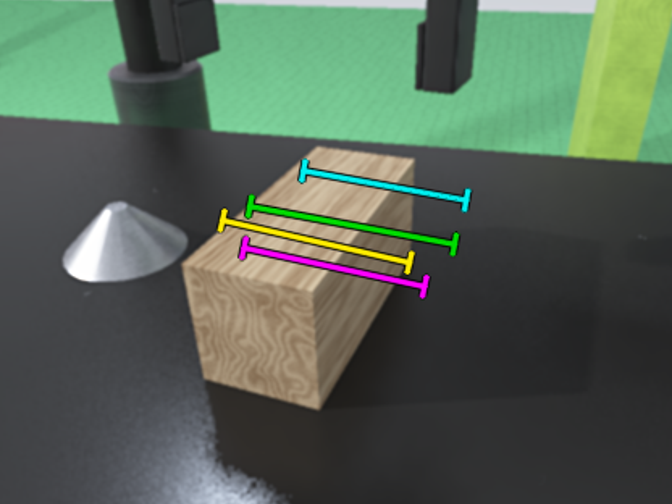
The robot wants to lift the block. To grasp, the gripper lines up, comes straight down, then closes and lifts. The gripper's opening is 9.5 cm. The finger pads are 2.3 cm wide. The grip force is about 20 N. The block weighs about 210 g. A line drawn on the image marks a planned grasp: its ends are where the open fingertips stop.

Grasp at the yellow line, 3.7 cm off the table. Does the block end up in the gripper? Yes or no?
Yes
